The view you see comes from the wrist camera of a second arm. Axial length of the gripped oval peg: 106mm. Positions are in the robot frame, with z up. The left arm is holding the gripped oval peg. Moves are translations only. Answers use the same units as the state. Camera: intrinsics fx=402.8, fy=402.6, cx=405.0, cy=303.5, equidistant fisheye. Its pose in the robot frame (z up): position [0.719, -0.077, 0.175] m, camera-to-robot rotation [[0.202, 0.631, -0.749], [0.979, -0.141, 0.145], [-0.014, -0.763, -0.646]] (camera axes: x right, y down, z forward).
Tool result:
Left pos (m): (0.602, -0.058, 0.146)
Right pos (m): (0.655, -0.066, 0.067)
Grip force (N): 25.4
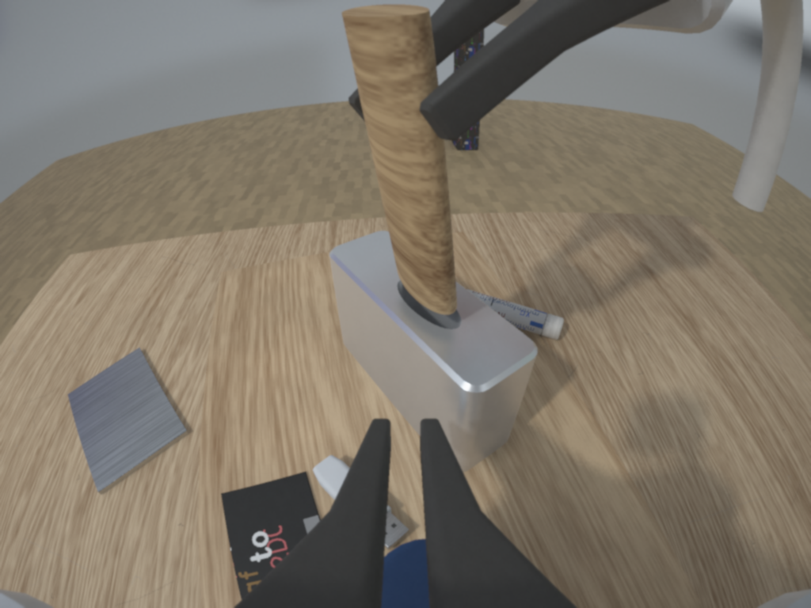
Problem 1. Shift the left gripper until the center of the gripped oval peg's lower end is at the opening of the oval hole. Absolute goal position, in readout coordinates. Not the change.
(0.603, -0.057, 0.137)

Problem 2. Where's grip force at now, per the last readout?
25.4 N

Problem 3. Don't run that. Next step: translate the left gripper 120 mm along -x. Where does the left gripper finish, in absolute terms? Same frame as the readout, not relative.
(0.482, -0.058, 0.146)
